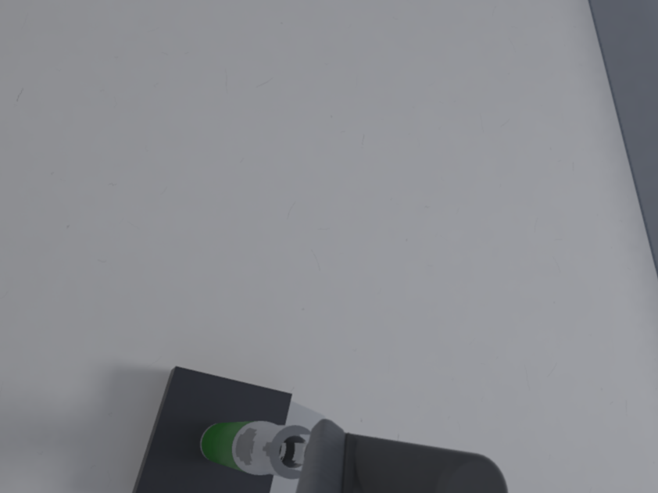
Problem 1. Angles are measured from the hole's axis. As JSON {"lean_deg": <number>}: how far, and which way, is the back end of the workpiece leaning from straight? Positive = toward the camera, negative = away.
{"lean_deg": 2}
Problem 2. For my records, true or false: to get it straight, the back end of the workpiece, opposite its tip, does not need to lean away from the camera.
False
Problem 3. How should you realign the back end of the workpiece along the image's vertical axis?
Tilt it up
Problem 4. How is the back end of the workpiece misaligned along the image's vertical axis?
Tilted down
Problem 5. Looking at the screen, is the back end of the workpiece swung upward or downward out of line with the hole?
downward
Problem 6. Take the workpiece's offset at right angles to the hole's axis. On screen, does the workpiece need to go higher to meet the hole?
No
